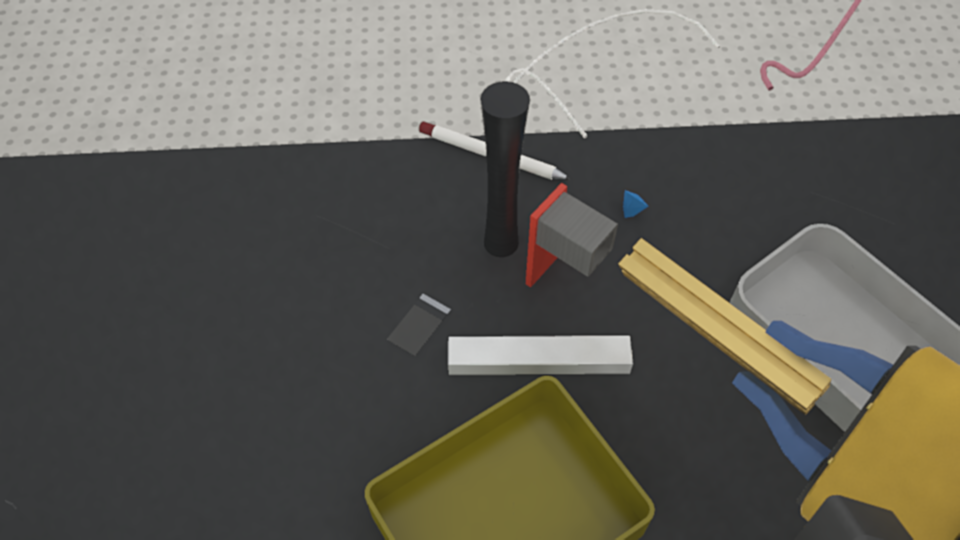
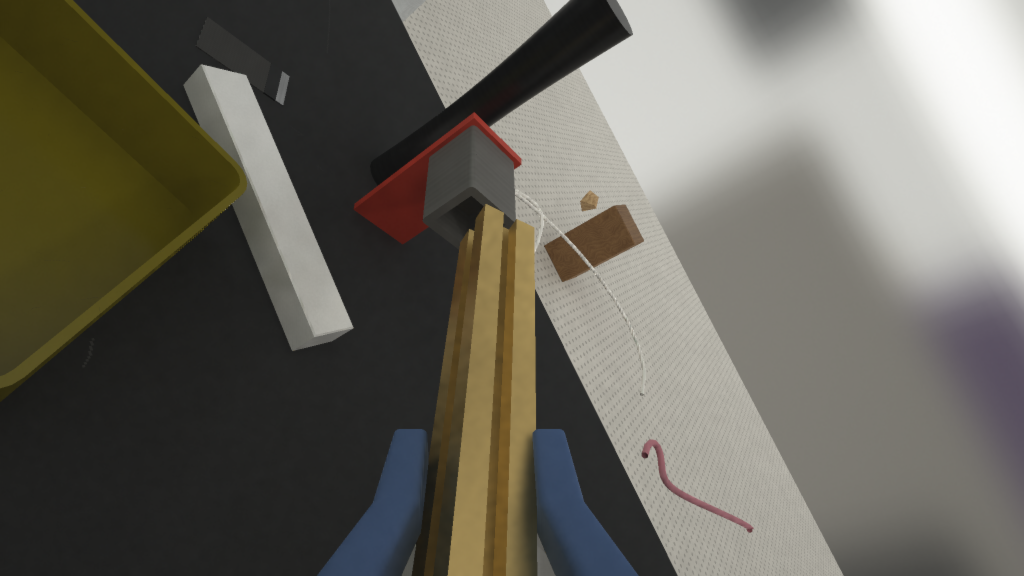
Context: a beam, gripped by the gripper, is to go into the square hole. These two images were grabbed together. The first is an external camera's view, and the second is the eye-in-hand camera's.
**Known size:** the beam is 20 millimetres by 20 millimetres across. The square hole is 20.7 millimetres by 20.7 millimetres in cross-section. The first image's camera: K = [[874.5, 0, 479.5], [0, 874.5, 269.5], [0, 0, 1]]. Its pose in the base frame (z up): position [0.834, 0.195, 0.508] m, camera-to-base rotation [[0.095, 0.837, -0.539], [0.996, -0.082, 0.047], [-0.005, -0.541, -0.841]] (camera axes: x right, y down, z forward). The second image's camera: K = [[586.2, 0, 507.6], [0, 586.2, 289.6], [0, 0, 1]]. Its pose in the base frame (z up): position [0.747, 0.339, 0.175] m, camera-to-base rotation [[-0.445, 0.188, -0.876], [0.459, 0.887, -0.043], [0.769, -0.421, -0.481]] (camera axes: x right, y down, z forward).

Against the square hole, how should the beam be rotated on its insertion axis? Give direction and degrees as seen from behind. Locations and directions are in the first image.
Clockwise 21°

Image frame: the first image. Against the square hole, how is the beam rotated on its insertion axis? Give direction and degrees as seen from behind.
Anticlockwise 21°

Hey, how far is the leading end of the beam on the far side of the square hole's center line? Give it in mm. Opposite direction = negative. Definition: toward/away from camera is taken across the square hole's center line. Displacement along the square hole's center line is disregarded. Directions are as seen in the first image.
-16.8

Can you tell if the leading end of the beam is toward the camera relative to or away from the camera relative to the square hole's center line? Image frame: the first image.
toward

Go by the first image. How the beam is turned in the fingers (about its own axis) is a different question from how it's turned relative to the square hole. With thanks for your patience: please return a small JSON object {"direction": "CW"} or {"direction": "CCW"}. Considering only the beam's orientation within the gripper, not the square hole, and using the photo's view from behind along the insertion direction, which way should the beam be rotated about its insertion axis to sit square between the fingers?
{"direction": "CCW"}

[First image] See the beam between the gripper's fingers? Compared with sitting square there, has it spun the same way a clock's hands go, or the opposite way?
It has spun the same way as a clock's hands, by 27°.

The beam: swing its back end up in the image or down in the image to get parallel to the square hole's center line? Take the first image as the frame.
up

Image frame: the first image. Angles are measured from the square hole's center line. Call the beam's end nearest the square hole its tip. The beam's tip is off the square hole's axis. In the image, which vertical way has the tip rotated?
Up

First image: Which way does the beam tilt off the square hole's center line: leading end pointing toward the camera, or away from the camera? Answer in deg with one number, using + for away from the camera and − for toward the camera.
+7

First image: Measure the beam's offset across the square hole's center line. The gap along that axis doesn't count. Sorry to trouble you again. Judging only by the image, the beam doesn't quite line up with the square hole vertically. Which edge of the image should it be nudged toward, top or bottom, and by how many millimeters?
Bottom, 6.2 mm
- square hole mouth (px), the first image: (602, 250)
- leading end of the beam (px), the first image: (632, 256)
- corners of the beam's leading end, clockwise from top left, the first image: (641, 238), (645, 250), (623, 275), (618, 263)
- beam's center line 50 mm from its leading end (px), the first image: (699, 307)
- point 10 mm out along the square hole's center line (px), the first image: (616, 259)
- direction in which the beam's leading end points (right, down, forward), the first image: [-0.68, -0.58, 0.44]
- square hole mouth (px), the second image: (469, 223)
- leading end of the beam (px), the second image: (496, 235)
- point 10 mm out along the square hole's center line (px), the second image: (469, 240)
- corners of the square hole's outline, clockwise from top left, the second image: (433, 221), (471, 195), (505, 224), (468, 247)
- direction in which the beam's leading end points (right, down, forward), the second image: [0.03, -0.67, 0.74]
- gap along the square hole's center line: 21.4 mm
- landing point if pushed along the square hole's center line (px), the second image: (496, 196)
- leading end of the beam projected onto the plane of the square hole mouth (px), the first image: (602, 238)

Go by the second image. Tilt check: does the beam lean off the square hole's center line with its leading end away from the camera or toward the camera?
away
